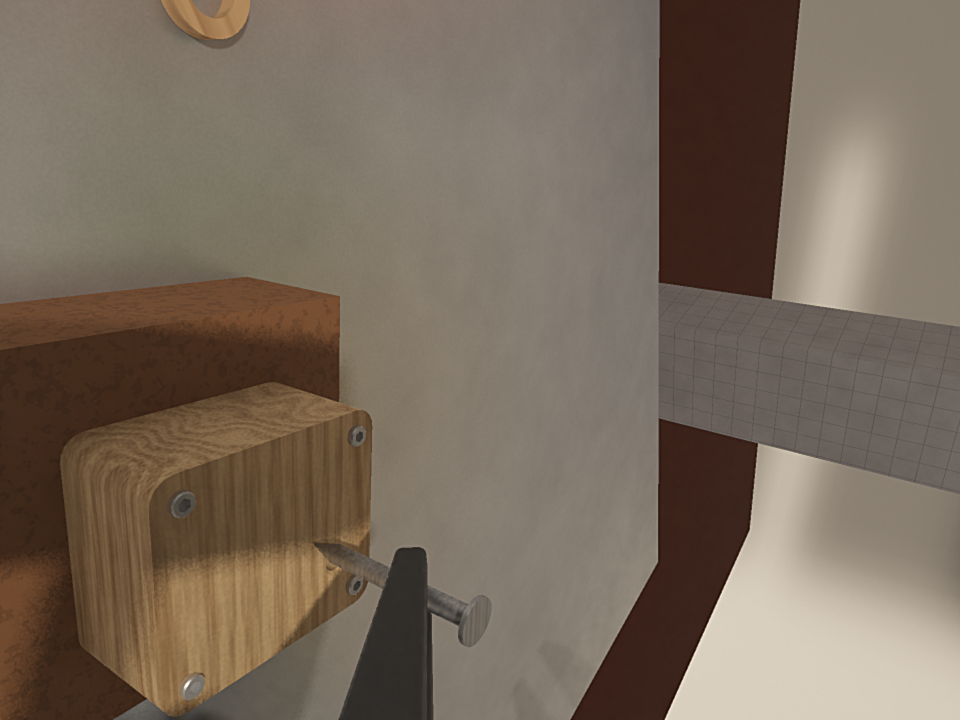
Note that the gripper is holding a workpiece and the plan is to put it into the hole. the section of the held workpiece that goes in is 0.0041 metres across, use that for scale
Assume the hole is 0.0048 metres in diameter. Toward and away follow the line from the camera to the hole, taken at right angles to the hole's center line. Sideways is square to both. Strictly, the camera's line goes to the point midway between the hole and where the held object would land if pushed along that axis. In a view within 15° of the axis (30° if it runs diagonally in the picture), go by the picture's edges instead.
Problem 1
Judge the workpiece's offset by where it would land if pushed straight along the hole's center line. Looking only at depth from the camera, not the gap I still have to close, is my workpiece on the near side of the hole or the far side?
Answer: It's on the near side.

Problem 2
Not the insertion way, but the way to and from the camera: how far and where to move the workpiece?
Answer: 11.3 mm farther from the camera

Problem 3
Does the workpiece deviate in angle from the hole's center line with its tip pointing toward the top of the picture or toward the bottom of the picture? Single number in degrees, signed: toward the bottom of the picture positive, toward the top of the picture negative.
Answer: 0

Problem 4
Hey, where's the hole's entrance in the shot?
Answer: (336, 561)

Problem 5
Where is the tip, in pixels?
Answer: (314, 543)

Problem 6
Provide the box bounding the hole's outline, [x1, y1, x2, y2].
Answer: [328, 550, 344, 572]

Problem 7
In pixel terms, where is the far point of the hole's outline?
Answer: (342, 564)

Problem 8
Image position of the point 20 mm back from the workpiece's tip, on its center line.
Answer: (387, 578)

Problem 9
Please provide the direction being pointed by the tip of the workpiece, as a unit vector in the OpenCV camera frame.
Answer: [-0.82, -0.20, 0.53]

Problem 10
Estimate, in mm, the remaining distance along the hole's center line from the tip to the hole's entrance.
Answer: 1.3 mm

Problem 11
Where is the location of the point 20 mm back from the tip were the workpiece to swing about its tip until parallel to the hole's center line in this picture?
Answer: (387, 578)

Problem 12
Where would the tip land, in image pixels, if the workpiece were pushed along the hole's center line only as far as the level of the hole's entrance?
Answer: (310, 541)
